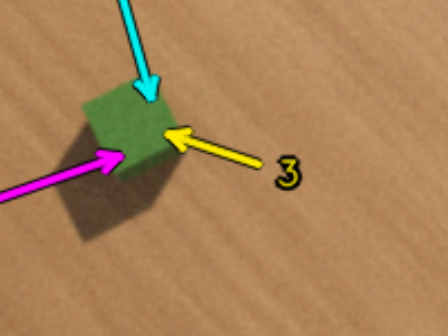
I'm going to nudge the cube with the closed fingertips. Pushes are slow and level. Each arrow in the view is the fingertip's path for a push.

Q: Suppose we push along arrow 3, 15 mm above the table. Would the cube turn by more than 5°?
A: No
